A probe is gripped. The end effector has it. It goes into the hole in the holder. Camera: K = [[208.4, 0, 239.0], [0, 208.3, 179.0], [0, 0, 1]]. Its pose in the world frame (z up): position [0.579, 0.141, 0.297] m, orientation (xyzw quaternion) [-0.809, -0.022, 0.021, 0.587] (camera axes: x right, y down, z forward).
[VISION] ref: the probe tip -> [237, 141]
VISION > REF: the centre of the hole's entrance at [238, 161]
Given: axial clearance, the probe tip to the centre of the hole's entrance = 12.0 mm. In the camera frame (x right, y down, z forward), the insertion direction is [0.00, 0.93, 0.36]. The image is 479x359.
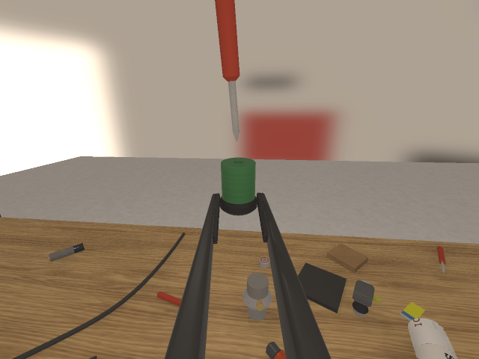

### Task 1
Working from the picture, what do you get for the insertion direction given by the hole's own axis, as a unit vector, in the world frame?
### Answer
[-0.01, 0.05, -1.00]
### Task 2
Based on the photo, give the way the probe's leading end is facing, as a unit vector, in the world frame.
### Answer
[0.06, 0.16, -0.99]
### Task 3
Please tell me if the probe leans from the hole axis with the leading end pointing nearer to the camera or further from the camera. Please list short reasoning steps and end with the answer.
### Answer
If it were straight, the probe would be seen about 79° from end-on
It's seen about 73° from end-on
Its back end leans 79 - 73 = 6° nearer to the camera, so its leading end points further from the camera
=> further
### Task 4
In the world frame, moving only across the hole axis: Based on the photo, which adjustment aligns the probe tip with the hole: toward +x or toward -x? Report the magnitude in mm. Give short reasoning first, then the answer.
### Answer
Move to the right ≈ 0.6 mm, along [1.00, 0.07, 0.00]
Move further from the camera ≈ 1.8 mm, along [-0.07, 1.00, 0.05]
x: 0.6 × 1.0 + 1.8 × -0.07 = 0.5 mm
=> +x, 0.5 mm
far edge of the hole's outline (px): [238, 160]
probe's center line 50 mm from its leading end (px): [227, 29]
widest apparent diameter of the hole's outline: 10 px
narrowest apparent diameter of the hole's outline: 3 px
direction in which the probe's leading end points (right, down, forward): [0.08, 0.89, 0.45]
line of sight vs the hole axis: 74°
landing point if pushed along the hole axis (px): [237, 162]
